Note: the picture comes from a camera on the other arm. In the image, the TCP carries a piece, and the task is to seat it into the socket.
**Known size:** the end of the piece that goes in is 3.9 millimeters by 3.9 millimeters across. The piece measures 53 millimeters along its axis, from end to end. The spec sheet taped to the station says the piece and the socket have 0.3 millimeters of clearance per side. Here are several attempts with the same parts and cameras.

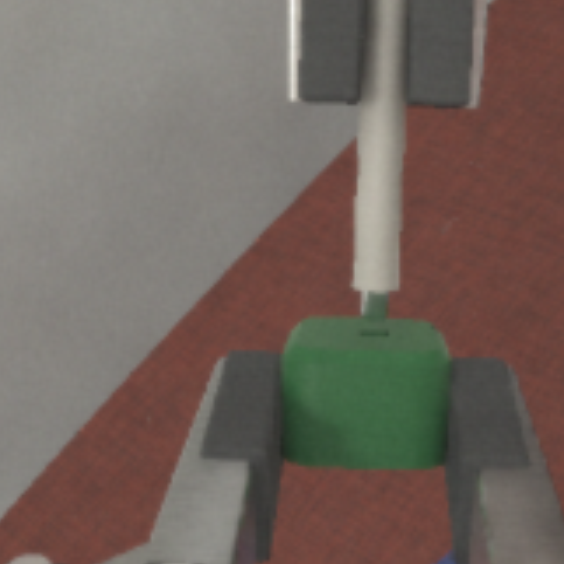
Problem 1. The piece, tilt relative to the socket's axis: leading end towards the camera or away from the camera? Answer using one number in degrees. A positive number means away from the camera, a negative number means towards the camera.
0

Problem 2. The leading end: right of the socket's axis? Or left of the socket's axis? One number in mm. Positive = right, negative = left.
0.0
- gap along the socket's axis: 2.2 mm

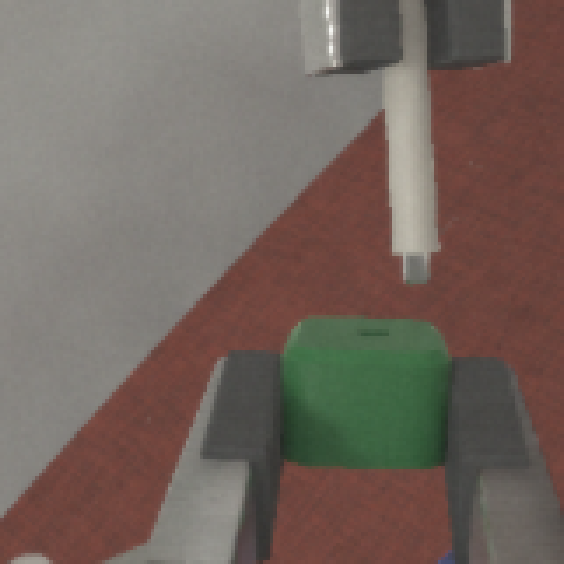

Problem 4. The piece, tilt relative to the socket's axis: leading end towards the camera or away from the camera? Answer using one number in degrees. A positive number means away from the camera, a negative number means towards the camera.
-1

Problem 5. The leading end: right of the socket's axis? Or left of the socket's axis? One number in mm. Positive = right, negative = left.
+6.0
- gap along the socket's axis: 7.7 mm

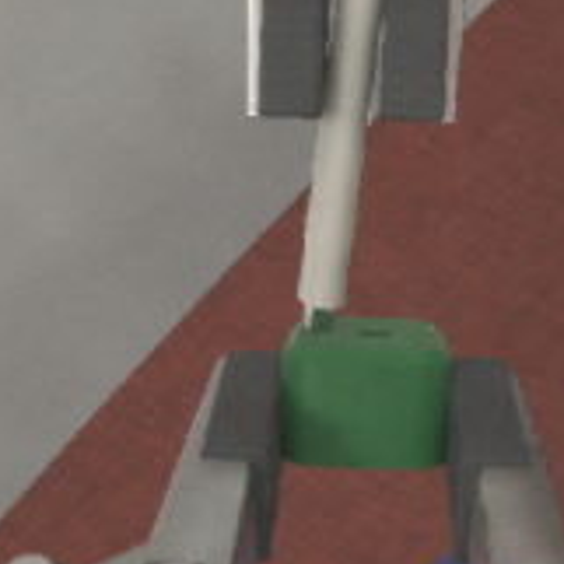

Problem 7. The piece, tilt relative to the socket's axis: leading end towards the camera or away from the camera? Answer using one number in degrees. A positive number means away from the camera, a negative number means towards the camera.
+8

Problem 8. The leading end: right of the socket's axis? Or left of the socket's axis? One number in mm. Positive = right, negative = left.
-8.2
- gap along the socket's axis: 0.4 mm

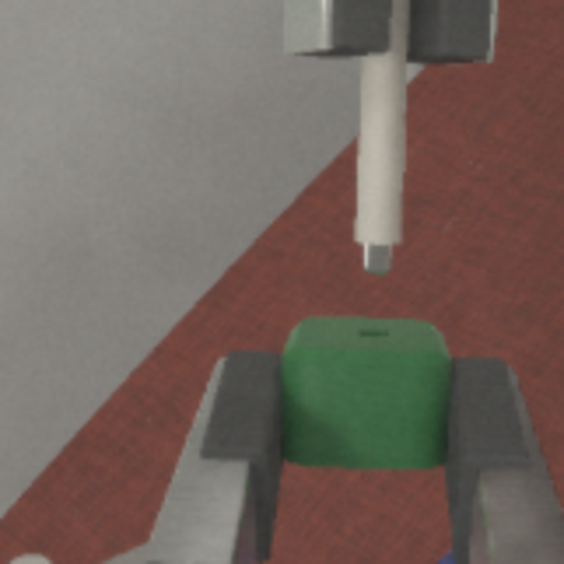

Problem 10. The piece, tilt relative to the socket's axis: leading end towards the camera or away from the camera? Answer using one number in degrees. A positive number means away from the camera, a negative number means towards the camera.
0

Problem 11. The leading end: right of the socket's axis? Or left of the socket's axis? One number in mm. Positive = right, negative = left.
+0.1
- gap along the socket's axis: 8.9 mm

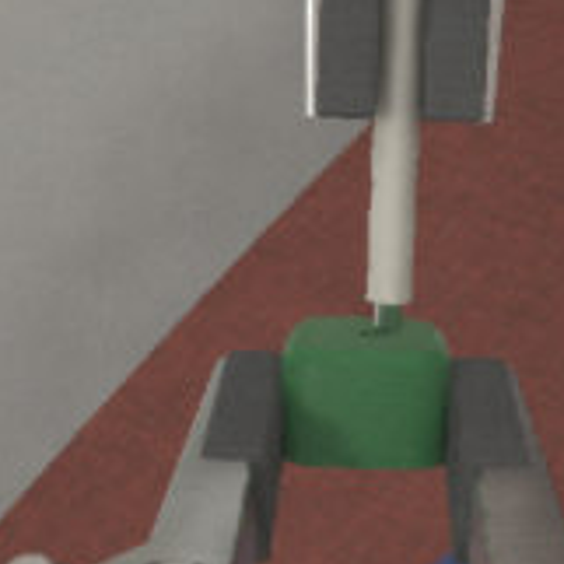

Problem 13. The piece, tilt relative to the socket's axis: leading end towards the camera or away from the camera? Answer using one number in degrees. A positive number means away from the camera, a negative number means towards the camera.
0

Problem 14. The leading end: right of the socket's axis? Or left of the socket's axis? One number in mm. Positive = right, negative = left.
+2.0
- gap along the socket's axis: 0.1 mm

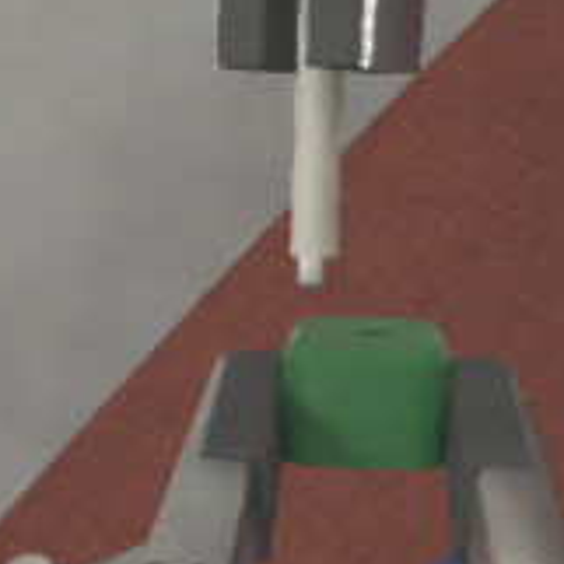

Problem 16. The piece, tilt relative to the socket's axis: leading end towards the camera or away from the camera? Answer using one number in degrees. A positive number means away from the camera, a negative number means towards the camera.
0

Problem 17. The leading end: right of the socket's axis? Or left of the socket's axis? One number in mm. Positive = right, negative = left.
-8.9
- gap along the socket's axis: 6.7 mm
